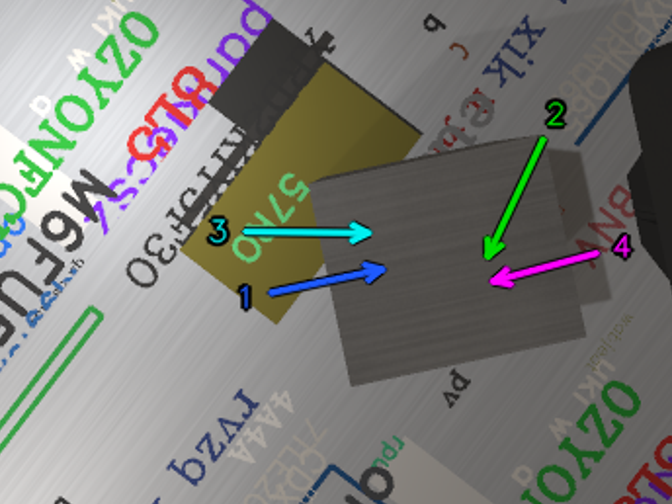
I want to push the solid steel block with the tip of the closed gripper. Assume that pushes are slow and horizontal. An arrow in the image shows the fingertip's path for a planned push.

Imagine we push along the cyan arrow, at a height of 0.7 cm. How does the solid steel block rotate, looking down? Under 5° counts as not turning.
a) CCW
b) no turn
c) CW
b
